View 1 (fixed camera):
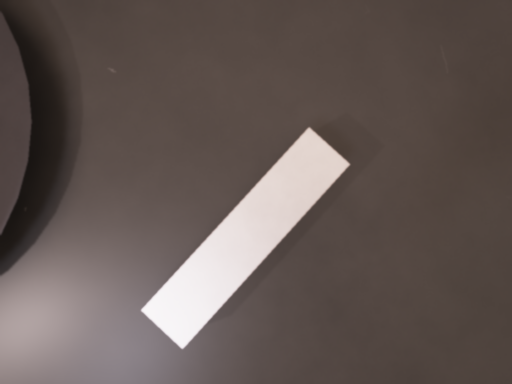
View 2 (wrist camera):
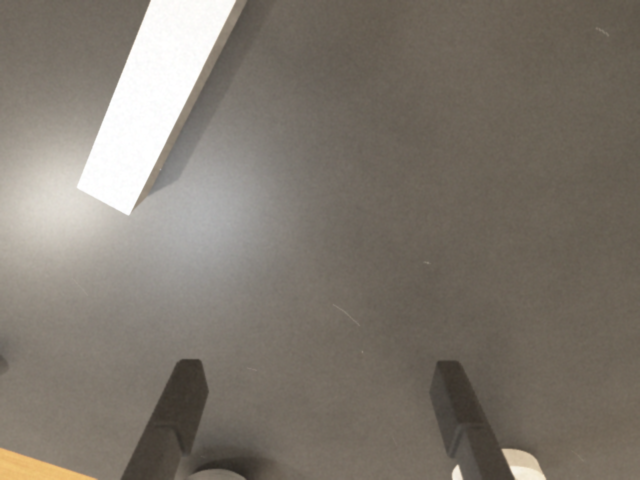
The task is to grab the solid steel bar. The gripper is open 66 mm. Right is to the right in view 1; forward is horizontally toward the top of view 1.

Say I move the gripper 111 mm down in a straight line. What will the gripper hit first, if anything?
Nothing
